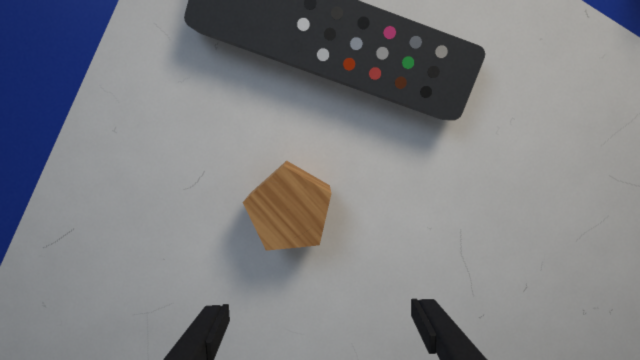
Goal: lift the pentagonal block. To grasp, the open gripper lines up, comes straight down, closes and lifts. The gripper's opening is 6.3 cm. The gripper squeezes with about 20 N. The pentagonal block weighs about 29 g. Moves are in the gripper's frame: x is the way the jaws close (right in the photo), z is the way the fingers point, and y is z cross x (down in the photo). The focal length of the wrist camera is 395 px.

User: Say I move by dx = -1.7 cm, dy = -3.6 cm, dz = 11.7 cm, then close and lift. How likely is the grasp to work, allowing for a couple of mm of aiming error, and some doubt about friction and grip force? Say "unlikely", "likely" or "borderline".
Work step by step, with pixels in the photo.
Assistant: Open fingertips: (239, 165) and (339, 162)
Their height above the table: 0.9 cm
Way in: clear.
The fingers overlap it by 1.7 cm from their tips.
They only catch its edge, so the first finger pushes it aside.
Answer: unlikely

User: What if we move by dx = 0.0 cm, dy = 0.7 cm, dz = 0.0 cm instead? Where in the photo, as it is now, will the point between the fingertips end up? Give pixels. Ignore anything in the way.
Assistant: (320, 327)

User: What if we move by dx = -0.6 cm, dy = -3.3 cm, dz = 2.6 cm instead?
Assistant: (301, 202)

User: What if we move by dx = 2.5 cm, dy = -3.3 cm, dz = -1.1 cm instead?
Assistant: (398, 223)

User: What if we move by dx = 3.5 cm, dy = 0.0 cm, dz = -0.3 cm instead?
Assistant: (424, 309)
